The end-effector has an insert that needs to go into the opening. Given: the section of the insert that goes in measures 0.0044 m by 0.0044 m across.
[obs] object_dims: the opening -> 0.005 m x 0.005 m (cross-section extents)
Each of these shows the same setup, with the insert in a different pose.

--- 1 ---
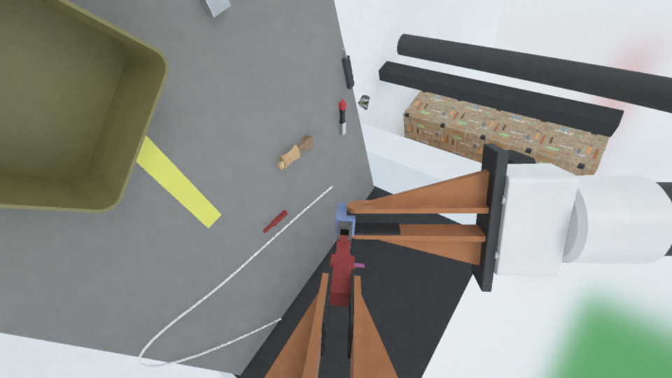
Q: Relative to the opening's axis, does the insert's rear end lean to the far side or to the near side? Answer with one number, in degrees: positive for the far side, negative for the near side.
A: 0
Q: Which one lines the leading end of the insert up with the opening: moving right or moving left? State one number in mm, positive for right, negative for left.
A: 0
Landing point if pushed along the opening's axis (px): [344, 233]

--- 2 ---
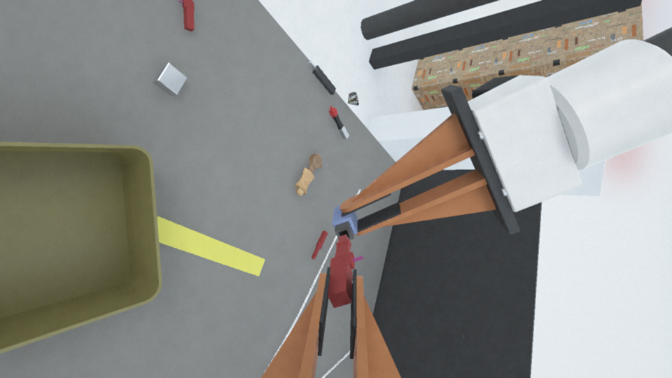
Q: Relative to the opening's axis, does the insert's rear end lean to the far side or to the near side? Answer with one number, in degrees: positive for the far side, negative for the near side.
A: 0
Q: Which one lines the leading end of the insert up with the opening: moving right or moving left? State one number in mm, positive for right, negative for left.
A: 0
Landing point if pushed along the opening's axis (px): [344, 235]

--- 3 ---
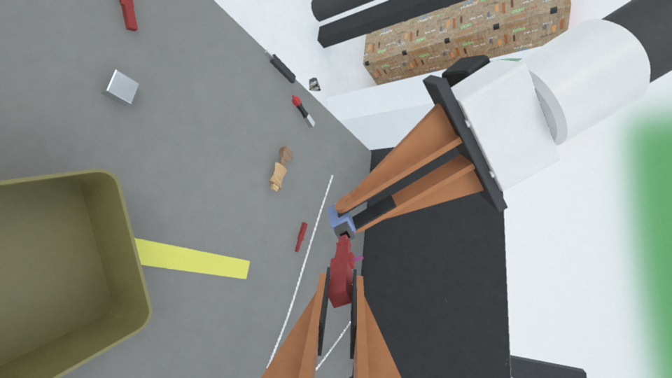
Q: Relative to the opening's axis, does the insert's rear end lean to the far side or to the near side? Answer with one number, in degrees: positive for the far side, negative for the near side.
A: -5
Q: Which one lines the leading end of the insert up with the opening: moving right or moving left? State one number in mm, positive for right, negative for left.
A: 1
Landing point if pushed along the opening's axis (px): [343, 234]

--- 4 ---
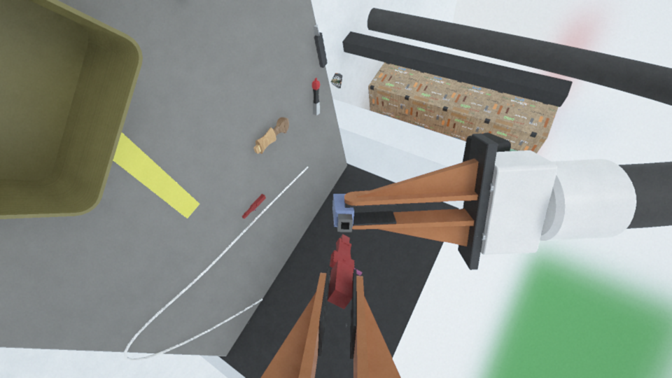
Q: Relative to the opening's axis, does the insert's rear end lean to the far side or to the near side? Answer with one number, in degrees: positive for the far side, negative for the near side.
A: -6
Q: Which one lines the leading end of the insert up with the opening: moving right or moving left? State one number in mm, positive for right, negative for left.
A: 2
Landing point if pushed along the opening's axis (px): [342, 226]

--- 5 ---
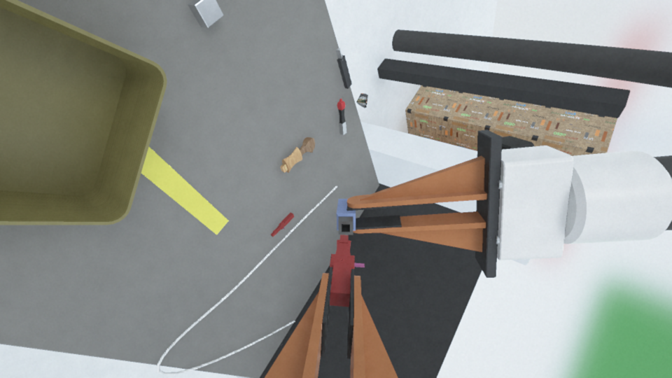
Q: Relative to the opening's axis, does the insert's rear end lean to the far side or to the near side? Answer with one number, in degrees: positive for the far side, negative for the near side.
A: 0
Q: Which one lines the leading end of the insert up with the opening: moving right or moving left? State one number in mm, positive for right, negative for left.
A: 0
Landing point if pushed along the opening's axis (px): [344, 229]

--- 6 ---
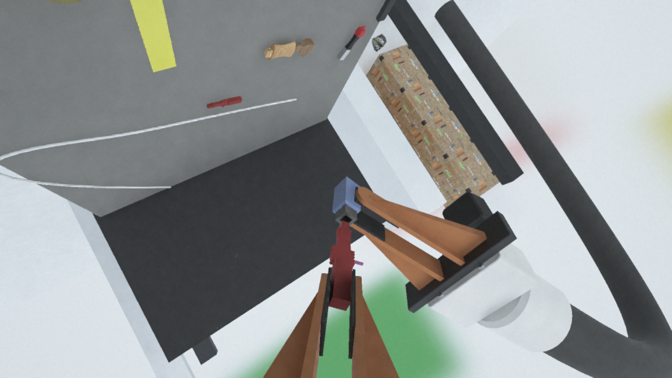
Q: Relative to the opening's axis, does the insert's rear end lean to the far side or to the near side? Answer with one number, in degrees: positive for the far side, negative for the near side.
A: -1
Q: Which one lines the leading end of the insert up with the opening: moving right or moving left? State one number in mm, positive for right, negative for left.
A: 1
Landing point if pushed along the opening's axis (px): [344, 221]

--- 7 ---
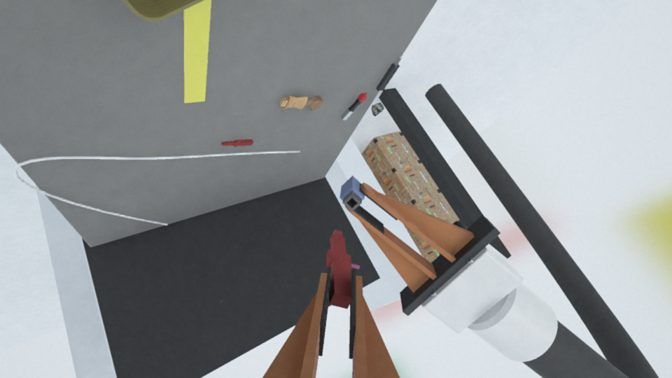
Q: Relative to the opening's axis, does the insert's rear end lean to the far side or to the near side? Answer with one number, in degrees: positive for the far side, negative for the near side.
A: 4
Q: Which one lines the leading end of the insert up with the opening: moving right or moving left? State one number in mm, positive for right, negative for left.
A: 7
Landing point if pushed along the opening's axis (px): [339, 213]

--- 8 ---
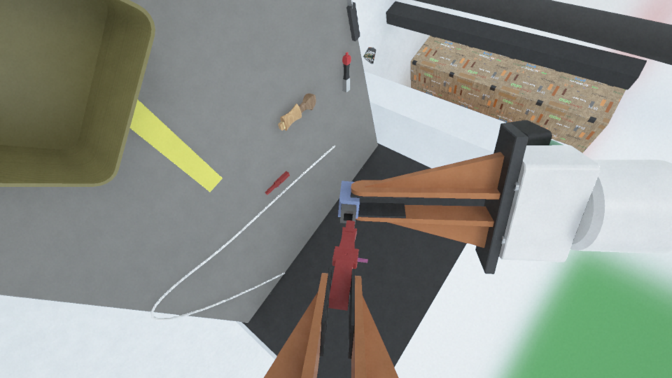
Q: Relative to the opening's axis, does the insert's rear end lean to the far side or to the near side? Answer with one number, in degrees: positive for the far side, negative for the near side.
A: 6
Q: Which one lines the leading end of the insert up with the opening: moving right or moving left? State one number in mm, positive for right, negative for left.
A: -2
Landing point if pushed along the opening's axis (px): [351, 217]
